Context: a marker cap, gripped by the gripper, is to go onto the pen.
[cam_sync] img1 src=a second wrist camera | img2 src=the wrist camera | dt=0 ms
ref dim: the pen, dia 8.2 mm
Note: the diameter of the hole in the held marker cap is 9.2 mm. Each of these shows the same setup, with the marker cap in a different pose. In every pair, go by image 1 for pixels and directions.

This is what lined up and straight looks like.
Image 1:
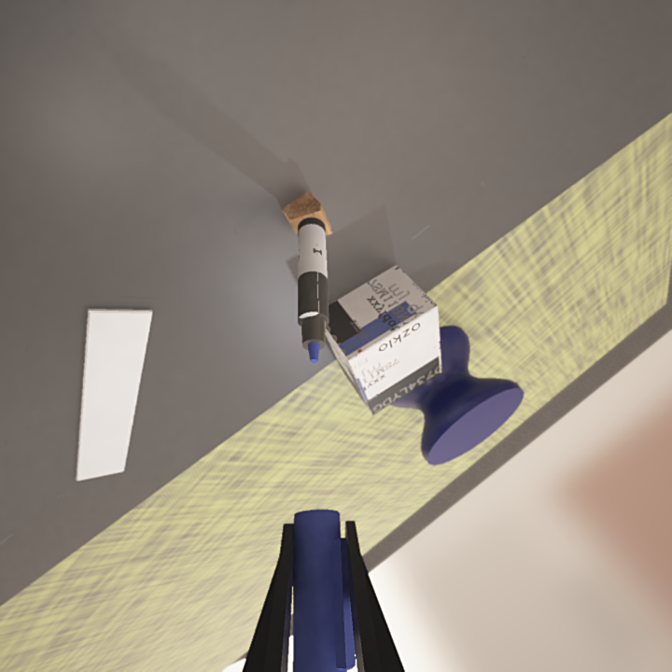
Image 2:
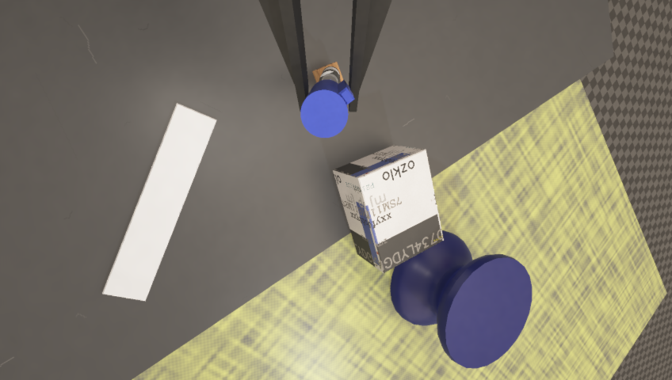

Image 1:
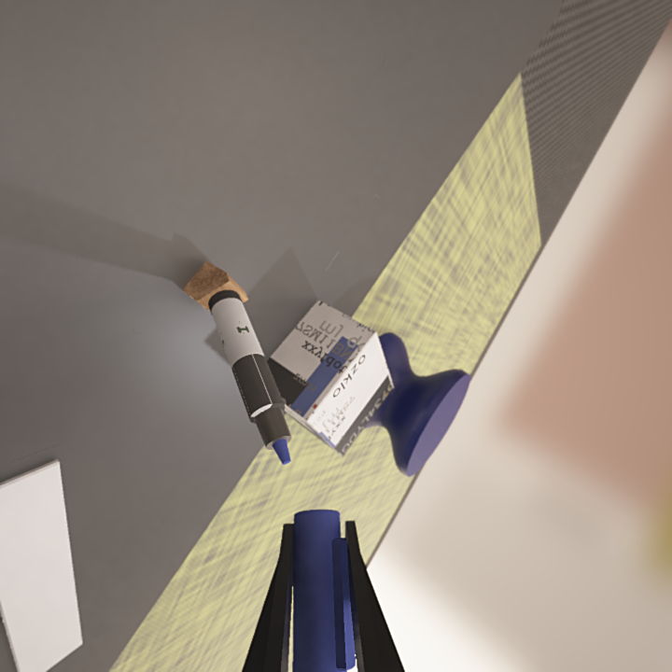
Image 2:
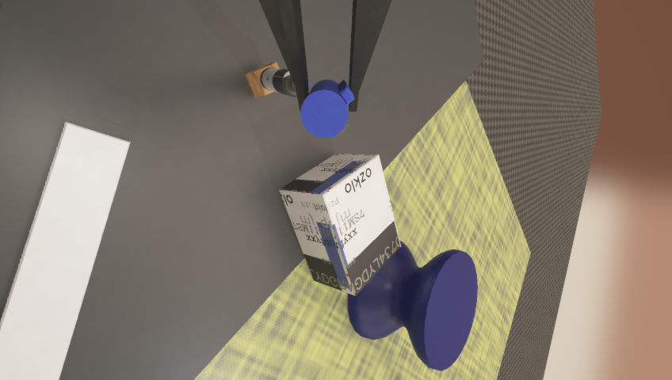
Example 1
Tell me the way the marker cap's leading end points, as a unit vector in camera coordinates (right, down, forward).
[-0.05, -0.84, 0.53]

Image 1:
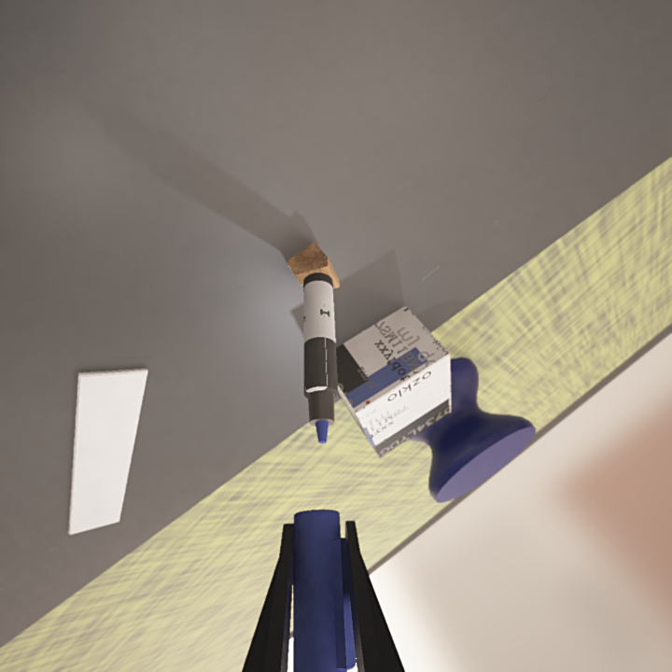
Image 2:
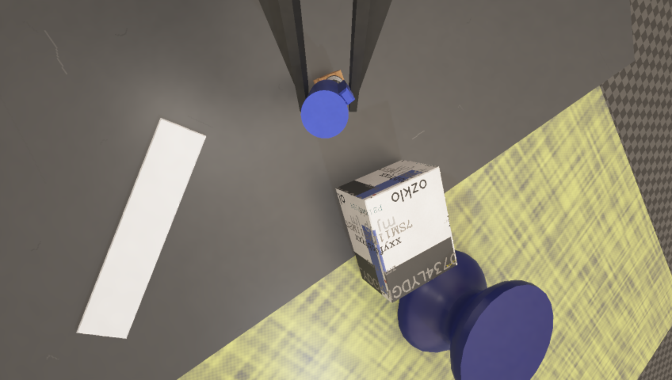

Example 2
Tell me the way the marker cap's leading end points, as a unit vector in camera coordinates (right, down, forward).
[-0.05, -0.85, 0.53]
